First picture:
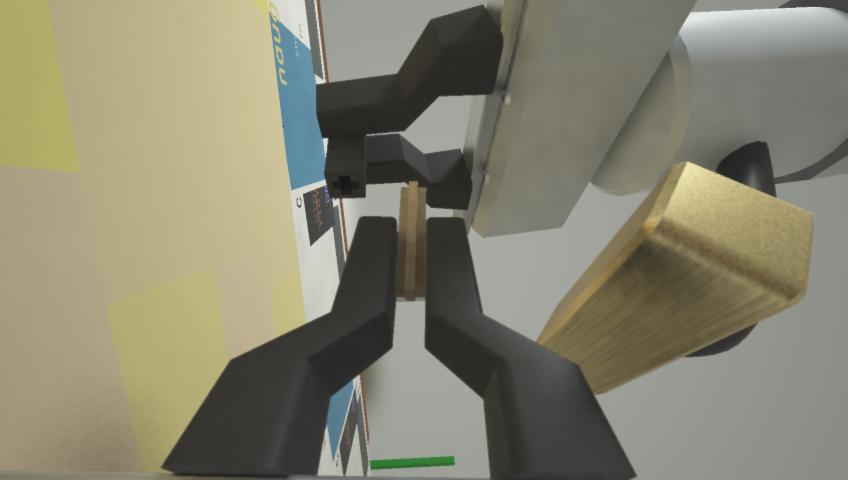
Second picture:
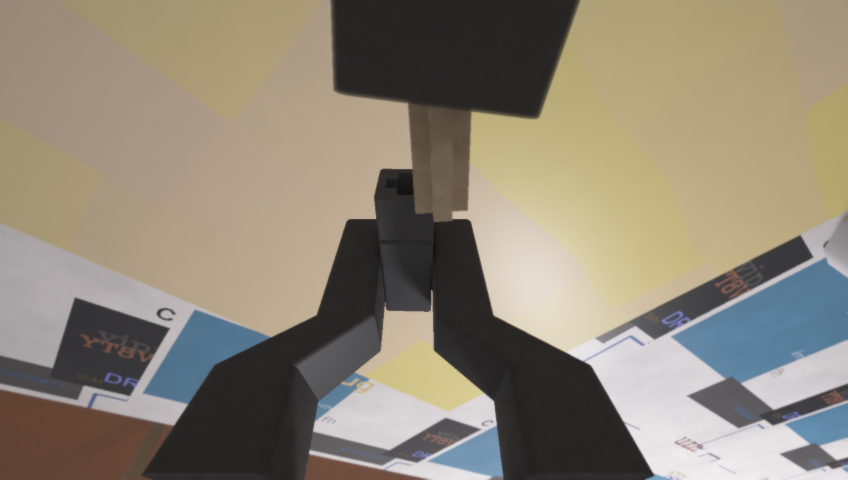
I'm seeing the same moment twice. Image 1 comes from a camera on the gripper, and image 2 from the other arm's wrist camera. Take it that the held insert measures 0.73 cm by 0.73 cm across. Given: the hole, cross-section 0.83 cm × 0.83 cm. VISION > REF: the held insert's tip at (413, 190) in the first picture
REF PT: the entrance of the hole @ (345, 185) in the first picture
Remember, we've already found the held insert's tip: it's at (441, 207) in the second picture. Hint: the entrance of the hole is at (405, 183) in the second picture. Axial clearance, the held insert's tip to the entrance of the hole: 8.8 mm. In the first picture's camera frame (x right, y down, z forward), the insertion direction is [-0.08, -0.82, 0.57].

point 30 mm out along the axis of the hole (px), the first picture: (340, 266)
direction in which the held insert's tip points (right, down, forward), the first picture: [0.01, -0.85, 0.53]
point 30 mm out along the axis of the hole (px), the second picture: (400, 5)
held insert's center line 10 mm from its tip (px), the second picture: (439, 137)
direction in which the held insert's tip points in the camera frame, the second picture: [0.05, 0.80, 0.60]
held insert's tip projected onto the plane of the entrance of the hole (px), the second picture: (438, 253)
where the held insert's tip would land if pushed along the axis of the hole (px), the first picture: (411, 169)
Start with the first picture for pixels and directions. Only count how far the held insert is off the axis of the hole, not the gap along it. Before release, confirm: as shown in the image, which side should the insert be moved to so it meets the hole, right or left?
Left
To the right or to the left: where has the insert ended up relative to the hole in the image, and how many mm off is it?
To the right, 20.4 mm
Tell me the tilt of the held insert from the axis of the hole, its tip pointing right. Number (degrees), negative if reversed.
5.2
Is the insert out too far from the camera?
No
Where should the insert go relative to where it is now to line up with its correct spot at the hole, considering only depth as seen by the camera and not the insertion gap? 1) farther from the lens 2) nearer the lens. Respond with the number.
1
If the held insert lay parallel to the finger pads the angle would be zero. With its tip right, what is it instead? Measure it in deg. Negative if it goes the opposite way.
0.0
